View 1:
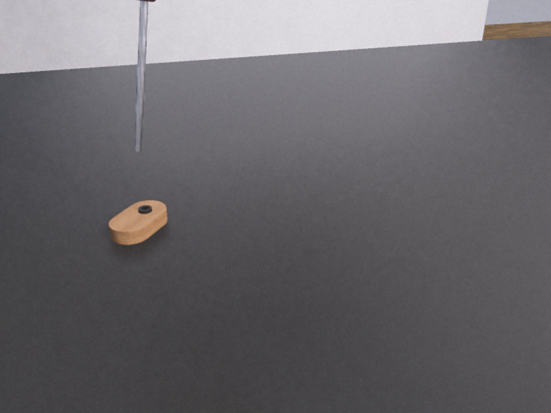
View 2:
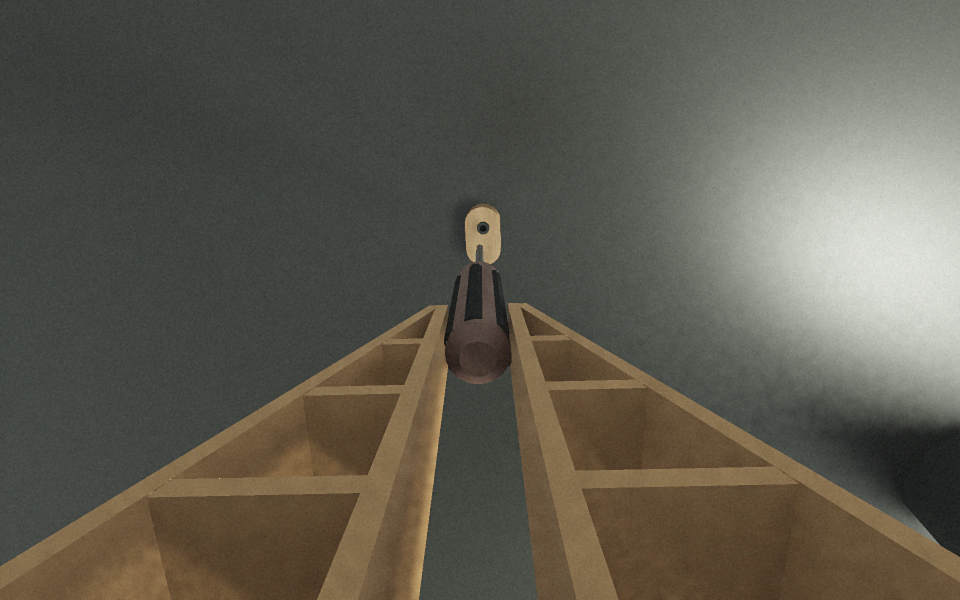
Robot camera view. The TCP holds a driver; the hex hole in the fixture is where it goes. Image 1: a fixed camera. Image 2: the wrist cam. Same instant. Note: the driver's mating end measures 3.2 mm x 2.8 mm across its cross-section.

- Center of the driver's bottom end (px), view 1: [137, 151]
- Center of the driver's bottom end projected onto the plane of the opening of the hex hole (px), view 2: [483, 228]

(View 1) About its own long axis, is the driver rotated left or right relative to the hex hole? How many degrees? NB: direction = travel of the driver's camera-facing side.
Unclear from this view: probably between 32° left and 4° right. I'd look again from closer, or from another side.
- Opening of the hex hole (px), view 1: [144, 208]

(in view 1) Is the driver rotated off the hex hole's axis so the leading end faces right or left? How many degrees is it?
9° left
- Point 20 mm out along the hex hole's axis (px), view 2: [480, 242]

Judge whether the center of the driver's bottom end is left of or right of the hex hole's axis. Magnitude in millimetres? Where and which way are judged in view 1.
0.1 mm left
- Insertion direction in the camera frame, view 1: [0.00, 0.89, 0.46]
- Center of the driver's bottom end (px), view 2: [479, 247]
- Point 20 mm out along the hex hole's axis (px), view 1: [139, 166]
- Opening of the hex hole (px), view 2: [483, 228]

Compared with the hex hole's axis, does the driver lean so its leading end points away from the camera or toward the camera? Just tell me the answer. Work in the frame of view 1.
Toward

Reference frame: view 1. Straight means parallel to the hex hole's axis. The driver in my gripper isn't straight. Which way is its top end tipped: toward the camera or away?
Away from the camera.
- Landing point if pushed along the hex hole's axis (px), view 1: [144, 208]
